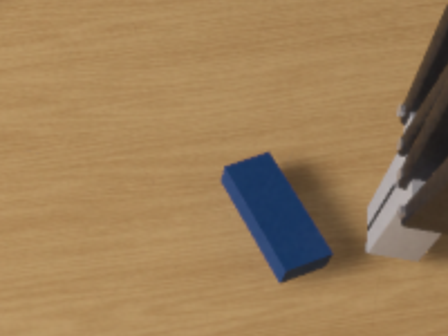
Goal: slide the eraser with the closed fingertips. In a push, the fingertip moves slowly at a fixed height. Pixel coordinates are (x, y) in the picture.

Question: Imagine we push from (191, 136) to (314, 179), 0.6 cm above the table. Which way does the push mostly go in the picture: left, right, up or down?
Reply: right

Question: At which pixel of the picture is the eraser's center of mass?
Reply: (274, 215)

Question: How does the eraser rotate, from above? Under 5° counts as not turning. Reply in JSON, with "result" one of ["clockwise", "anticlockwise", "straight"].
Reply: {"result": "clockwise"}
